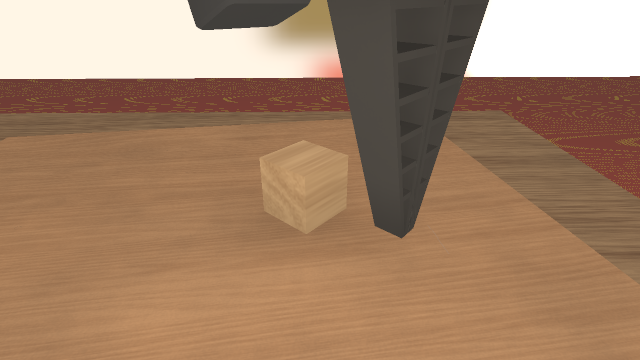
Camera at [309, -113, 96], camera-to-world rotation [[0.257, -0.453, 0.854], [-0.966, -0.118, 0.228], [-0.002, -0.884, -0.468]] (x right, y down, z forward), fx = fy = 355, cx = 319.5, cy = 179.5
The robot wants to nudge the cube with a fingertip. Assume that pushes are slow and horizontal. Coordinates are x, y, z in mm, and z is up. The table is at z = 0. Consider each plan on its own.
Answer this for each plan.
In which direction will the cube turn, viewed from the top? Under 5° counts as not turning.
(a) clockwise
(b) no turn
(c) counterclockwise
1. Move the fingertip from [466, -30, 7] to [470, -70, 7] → a
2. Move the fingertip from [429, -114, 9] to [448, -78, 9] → b
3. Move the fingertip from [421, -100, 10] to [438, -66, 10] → a
